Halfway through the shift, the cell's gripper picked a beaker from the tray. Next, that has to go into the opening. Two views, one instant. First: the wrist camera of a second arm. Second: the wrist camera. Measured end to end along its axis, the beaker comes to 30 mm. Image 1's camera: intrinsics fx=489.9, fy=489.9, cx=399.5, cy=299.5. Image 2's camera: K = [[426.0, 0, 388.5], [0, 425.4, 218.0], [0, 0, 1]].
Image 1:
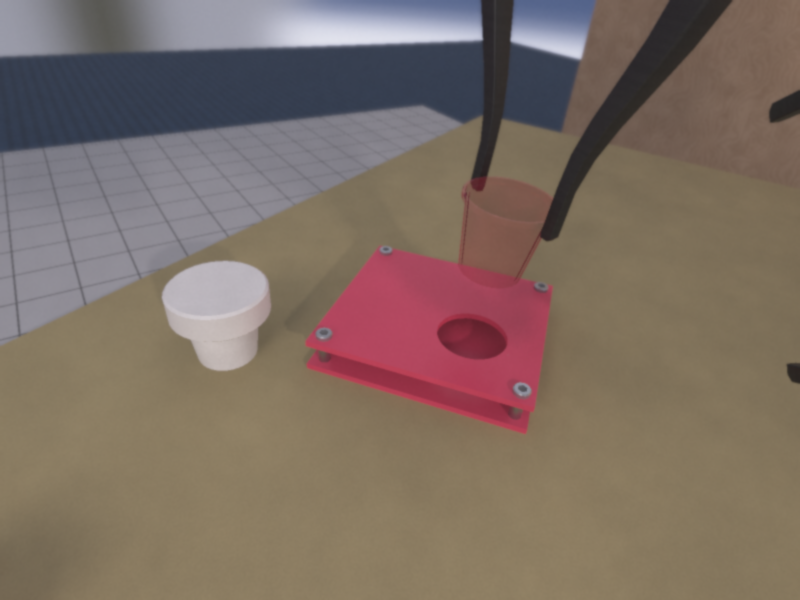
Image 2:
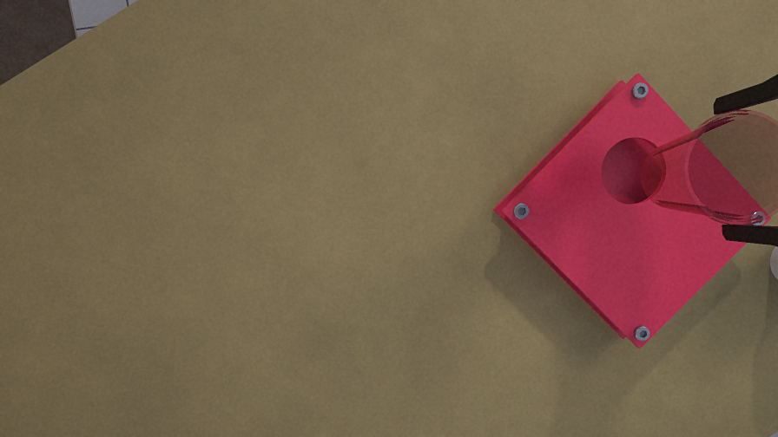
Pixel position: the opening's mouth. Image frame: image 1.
[472, 335]

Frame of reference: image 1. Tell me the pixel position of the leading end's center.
[489, 269]

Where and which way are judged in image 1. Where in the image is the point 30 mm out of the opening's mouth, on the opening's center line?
[484, 275]

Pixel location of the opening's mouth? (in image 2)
[633, 171]

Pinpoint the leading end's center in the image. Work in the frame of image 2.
[673, 176]

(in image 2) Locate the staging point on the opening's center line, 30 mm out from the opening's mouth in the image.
[684, 168]

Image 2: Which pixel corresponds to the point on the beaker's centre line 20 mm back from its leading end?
[715, 170]

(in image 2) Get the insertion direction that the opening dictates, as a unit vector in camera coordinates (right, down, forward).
[-0.05, -0.08, 1.00]

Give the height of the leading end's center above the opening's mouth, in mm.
30.2

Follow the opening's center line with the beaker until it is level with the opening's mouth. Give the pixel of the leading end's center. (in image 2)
[624, 177]

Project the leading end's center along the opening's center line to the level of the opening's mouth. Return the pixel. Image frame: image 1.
[476, 329]

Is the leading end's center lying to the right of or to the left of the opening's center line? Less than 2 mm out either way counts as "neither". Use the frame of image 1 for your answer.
neither

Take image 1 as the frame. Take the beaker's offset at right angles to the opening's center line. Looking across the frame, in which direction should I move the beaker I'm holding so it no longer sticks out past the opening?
To the left.

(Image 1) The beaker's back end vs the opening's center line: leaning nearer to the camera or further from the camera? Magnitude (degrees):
1.3 degrees nearer

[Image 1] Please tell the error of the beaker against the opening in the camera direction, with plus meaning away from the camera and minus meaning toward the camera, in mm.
+4.7 mm

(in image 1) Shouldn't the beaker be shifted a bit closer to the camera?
Yes

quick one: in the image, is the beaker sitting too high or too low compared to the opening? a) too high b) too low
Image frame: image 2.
b

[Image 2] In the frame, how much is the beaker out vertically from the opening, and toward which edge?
2.6 mm, toward the bottom edge
